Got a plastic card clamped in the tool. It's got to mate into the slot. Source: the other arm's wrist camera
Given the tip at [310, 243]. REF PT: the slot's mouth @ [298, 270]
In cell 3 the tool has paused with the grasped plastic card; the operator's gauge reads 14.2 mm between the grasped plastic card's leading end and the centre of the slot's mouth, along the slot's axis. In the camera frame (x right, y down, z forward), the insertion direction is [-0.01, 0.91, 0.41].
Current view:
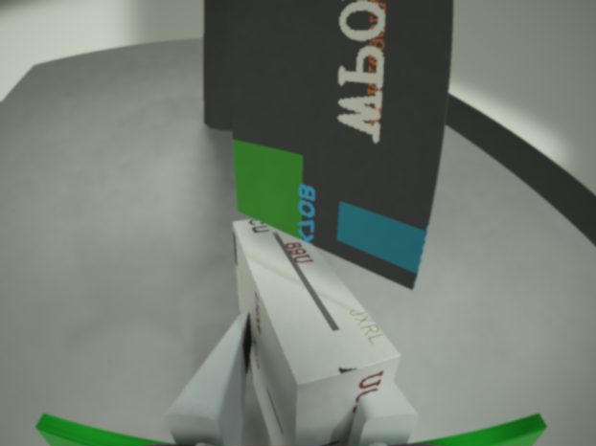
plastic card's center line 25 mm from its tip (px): [313, 140]
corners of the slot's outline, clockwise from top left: [272, 232], [277, 232], [339, 328], [331, 329]
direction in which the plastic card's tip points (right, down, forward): [0.00, 0.88, 0.48]
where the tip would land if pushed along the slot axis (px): [308, 292]
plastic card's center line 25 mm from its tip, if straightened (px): [314, 138]

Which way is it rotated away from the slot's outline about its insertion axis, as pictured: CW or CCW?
CCW

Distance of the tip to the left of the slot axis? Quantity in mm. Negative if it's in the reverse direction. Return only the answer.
-3

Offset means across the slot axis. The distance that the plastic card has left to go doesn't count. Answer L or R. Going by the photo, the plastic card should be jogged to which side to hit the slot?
L

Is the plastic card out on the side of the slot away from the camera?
No

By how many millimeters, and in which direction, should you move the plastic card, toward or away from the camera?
11 mm away from the camera

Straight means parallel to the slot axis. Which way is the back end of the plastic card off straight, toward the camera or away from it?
Toward the camera, by 4°.
